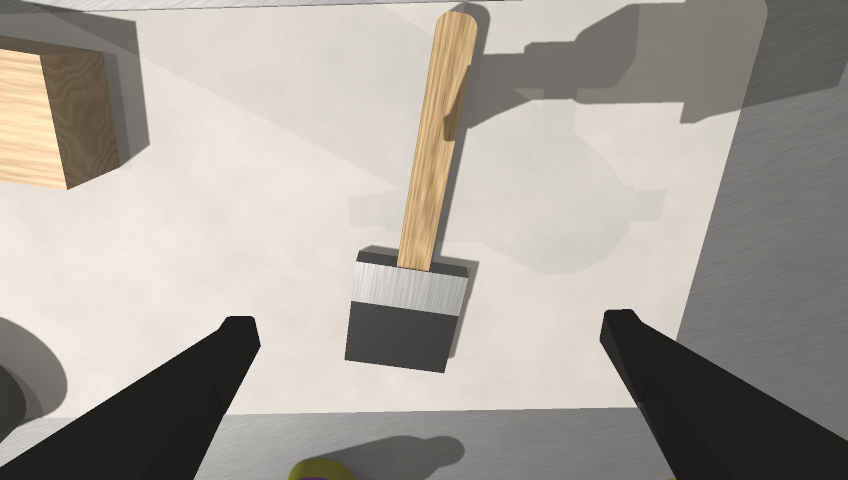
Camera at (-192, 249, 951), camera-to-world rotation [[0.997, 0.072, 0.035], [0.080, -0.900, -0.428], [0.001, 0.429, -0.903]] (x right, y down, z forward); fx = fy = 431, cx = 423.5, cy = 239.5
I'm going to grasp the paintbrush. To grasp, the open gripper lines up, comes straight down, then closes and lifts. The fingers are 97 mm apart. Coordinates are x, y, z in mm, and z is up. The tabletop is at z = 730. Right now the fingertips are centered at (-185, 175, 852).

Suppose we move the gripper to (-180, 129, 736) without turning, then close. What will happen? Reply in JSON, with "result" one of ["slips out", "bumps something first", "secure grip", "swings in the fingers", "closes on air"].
{"result": "secure grip"}

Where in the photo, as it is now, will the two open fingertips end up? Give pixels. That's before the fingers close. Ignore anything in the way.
(342, 270) and (512, 267)

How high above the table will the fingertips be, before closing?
6 mm

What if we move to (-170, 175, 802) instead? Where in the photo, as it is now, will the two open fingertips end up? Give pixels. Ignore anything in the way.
(341, 254) and (590, 249)

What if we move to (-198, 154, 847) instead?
(226, 370) and (535, 365)

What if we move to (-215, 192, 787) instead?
(235, 190) and (477, 186)

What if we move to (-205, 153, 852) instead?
(197, 385) and (516, 379)
